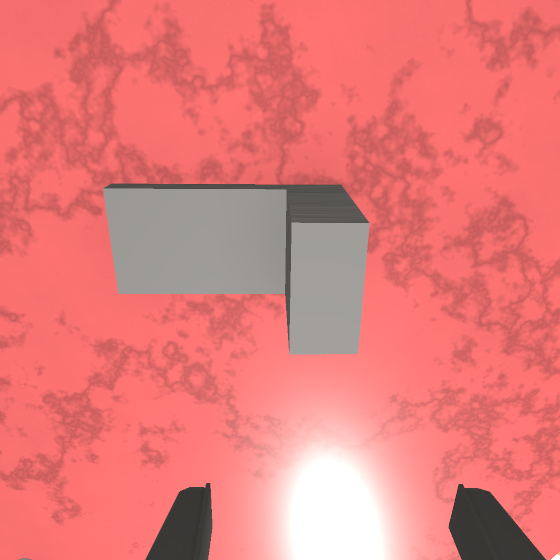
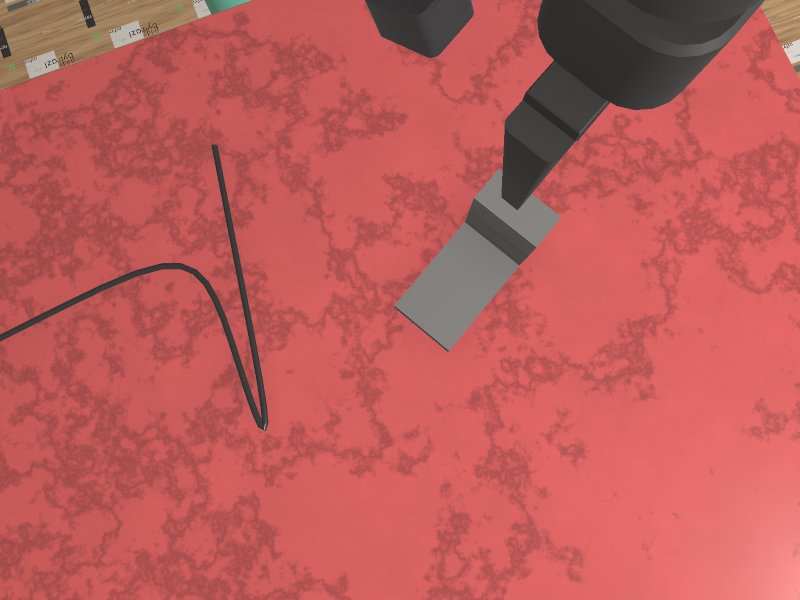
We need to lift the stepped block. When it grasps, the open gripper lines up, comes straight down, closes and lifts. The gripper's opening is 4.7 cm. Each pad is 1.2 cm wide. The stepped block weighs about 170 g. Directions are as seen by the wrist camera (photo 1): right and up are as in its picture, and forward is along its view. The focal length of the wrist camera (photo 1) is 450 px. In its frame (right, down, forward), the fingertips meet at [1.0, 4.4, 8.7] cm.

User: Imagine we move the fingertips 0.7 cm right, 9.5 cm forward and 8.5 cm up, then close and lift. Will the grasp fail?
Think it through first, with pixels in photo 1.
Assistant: Open fingertips: [265, 176] and [381, 178]
Their height above the table: 5.2 cm
Way in: clear.
Between the pads: nothing. They close 0.7 cm to the side of it.
Answer: Yes.

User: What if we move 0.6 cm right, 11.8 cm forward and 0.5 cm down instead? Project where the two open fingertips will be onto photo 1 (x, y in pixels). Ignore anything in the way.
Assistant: [263, 385] and [366, 386]

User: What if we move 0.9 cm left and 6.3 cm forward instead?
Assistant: [212, 411] and [353, 412]
